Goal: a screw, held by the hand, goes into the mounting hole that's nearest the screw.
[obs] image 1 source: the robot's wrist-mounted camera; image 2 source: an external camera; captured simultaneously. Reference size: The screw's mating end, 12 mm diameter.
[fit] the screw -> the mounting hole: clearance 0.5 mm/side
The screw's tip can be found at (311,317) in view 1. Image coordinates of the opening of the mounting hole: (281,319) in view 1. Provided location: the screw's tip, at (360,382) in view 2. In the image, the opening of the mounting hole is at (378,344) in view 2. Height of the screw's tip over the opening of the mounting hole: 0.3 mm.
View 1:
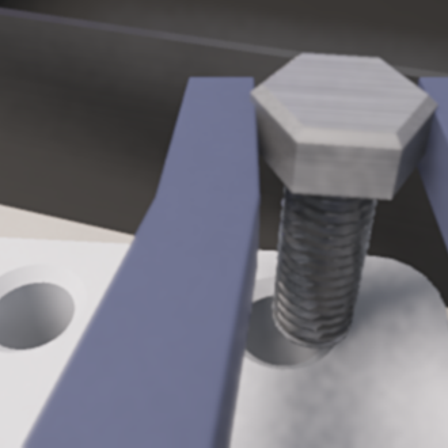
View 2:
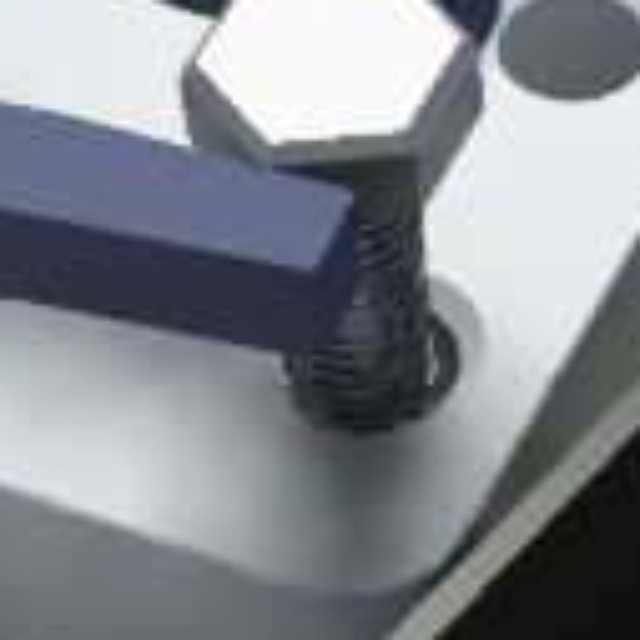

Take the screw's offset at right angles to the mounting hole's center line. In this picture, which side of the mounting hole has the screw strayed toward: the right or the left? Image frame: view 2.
It has strayed toward the left.
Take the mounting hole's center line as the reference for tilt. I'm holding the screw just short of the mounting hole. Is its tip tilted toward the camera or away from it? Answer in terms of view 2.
Away from the camera.
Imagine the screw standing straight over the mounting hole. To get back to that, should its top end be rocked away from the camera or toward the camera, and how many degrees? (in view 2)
Away from the camera, 2 degrees.
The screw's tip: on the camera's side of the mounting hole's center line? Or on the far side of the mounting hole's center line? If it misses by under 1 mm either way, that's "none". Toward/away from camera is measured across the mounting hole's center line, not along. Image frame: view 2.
Camera's side
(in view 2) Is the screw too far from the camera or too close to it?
Too close to the camera, by 4 mm.
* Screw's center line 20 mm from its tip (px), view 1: (326,214)
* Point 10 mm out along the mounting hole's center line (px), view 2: (372,262)
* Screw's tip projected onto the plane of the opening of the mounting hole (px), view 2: (360,385)
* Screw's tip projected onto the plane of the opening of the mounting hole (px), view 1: (311,318)
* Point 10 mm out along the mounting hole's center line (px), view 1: (284,271)
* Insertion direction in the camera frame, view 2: [0.01, 0.61, 0.79]
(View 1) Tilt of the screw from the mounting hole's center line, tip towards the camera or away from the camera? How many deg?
0 degrees
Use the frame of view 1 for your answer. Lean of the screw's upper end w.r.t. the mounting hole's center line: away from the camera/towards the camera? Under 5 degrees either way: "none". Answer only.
none
